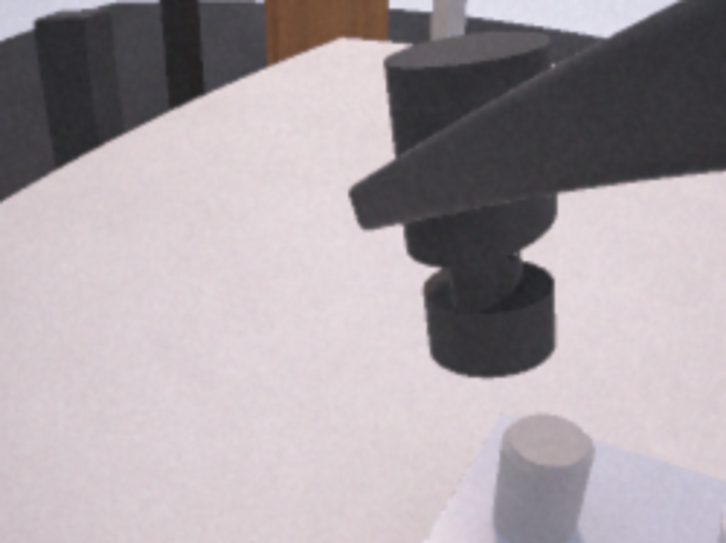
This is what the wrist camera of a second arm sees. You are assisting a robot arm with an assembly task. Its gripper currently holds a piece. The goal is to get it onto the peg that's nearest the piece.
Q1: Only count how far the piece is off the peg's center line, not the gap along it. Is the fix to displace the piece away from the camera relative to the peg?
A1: Yes
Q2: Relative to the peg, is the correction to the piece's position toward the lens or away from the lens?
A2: Away from the lens
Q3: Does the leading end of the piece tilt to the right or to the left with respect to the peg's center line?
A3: Right
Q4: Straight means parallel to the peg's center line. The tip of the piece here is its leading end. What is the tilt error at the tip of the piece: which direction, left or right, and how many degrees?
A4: Right, 9°
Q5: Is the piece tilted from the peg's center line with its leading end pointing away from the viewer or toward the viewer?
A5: Toward
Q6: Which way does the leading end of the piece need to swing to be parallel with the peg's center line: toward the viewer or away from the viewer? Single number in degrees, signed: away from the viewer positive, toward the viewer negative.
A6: 3
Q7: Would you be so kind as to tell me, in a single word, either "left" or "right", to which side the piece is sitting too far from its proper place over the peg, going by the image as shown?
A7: left
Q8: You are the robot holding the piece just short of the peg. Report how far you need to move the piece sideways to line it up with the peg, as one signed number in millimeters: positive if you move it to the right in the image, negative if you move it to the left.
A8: +17.2 mm
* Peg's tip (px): [549, 439]
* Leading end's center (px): [492, 345]
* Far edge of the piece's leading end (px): [499, 316]
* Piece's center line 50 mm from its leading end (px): [478, 138]
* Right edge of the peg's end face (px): [588, 445]
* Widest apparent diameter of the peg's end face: 80 px
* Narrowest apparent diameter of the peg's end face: 51 px
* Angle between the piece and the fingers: 67°
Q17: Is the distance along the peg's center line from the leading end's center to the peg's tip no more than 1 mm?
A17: No
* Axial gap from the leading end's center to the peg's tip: 29.0 mm
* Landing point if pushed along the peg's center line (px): [482, 438]
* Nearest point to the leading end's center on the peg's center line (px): [565, 347]
